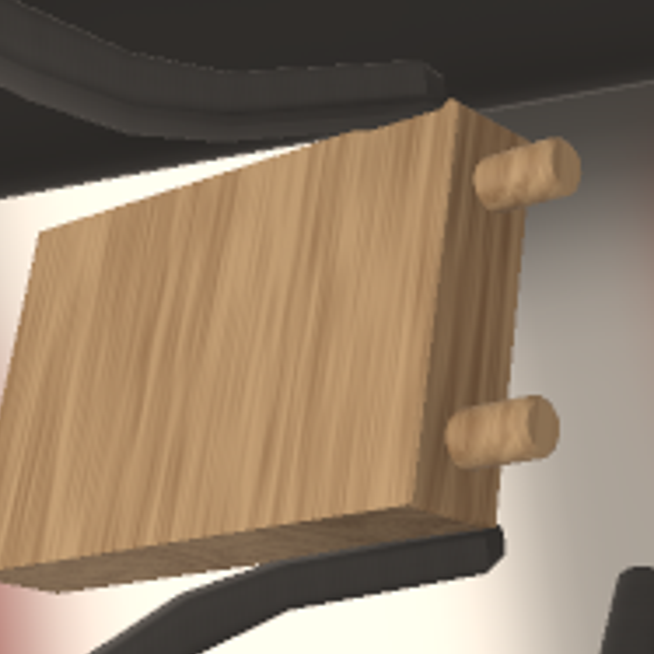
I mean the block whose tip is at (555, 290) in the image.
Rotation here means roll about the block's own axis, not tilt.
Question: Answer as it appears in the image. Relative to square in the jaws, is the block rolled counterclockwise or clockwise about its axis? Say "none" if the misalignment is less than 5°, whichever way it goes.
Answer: clockwise

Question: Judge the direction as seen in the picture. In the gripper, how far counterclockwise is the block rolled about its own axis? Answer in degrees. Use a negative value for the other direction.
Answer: -19
